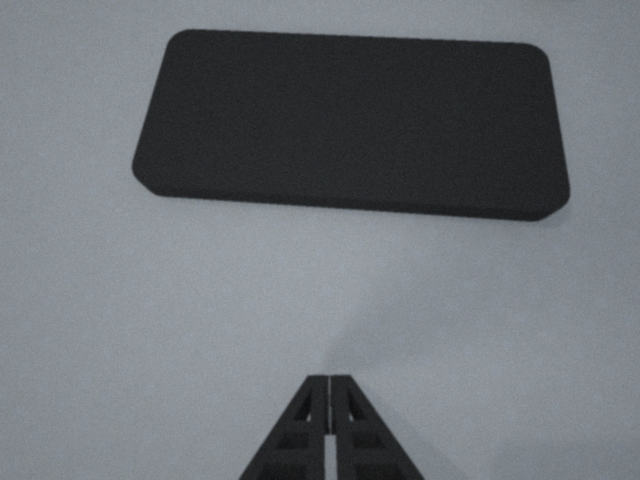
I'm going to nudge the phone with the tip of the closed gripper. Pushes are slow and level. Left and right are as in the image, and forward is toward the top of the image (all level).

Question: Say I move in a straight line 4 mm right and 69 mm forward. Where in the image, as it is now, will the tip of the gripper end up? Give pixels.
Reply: (340, 154)

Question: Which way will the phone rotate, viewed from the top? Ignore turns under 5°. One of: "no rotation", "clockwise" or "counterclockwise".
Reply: no rotation
